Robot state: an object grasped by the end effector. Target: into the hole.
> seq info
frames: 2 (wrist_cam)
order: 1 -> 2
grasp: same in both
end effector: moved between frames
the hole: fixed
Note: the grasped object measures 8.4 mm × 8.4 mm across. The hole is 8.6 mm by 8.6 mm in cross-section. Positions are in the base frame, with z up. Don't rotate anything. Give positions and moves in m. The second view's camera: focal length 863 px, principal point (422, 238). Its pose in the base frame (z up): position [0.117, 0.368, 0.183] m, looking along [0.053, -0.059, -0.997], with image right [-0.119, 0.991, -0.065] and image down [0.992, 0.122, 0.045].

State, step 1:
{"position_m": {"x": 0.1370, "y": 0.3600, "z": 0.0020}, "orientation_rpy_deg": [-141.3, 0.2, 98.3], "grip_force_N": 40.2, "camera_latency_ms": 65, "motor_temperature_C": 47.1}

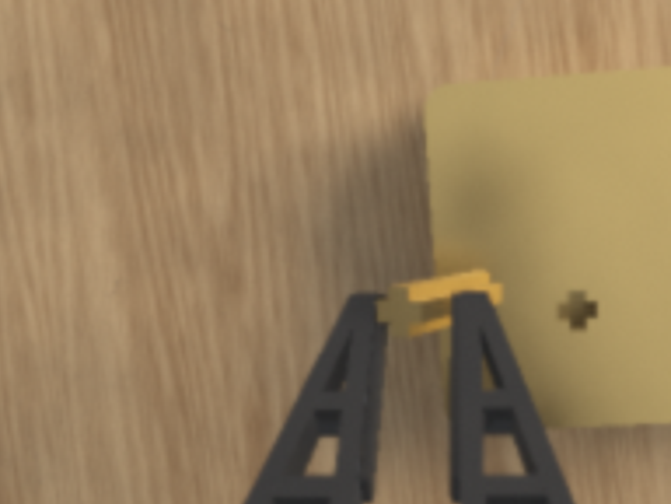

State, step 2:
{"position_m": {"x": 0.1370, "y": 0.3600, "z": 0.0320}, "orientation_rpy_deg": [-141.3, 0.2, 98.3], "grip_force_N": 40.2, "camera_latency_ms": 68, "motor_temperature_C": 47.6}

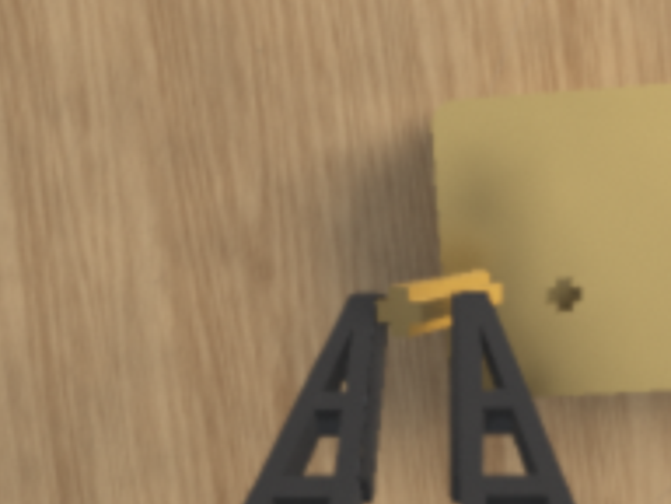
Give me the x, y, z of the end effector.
{"x": 0.1370, "y": 0.3600, "z": 0.0320}

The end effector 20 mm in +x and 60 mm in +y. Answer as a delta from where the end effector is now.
{"x": 0.0200, "y": 0.0600, "z": 0.0000}

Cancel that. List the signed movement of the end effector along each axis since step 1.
{"x": 0.0000, "y": 0.0000, "z": 0.0300}
